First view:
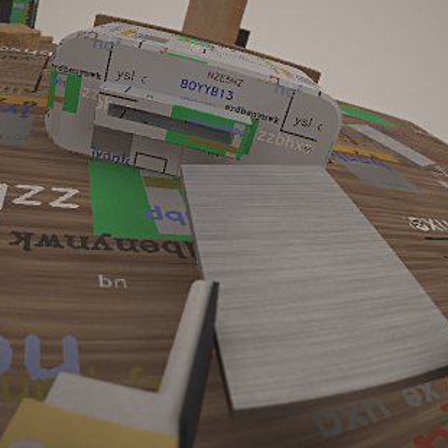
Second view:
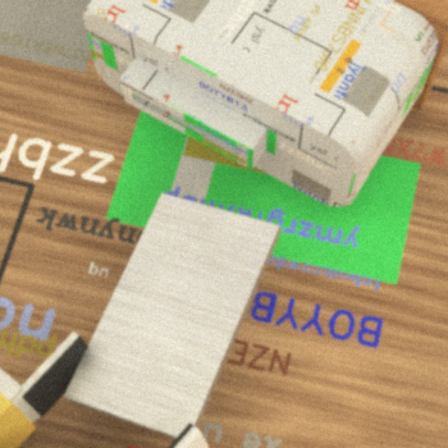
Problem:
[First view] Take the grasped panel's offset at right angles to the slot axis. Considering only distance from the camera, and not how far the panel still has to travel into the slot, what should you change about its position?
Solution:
Move it closer to the camera
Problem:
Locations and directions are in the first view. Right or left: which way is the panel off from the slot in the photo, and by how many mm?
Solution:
Right, 27 mm
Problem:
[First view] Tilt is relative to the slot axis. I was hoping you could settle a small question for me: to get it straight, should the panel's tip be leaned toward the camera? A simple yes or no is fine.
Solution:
No
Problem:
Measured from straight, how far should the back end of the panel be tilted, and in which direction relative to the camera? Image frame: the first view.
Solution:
2°, toward the camera
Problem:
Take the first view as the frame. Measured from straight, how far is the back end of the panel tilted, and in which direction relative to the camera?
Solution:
2°, away from the camera
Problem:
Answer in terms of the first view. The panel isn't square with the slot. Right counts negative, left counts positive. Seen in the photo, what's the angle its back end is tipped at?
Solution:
-9°
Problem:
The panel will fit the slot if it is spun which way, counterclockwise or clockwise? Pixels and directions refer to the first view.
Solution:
clockwise
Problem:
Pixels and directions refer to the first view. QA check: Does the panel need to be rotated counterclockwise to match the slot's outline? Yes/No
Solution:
No
